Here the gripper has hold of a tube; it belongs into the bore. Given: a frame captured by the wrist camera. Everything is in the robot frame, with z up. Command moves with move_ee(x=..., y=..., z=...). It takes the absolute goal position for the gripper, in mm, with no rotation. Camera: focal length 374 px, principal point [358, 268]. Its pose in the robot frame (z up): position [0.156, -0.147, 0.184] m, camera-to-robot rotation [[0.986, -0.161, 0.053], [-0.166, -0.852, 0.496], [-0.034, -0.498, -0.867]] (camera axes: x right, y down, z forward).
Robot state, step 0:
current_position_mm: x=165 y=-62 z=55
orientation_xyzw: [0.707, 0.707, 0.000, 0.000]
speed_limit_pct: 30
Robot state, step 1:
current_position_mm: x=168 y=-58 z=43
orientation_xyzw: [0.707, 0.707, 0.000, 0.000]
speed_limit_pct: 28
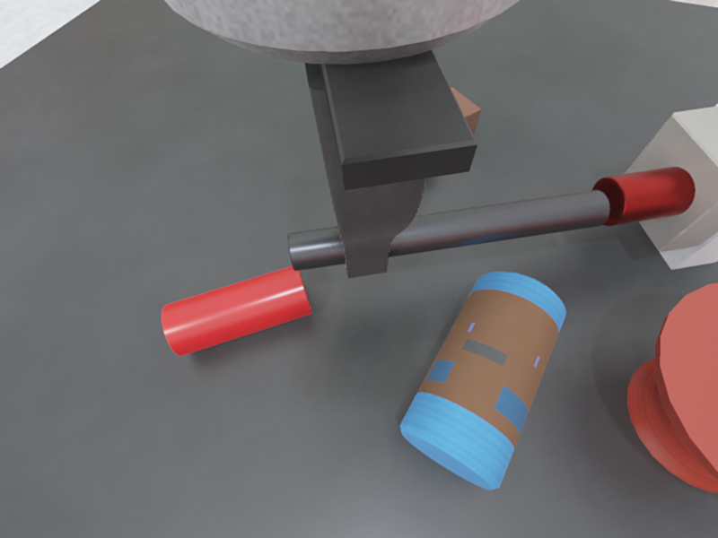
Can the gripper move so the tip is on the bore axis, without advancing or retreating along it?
move_ee(x=168, y=-54, z=41)
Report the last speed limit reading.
28%
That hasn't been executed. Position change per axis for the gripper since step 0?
x=3 y=4 z=-12
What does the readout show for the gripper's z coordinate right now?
43 mm
